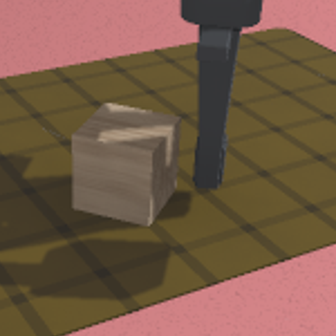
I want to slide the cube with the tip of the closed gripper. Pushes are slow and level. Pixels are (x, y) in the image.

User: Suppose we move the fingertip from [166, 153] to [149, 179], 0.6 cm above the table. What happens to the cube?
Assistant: It slides, and turns clockwise by about 25° (seen from above).
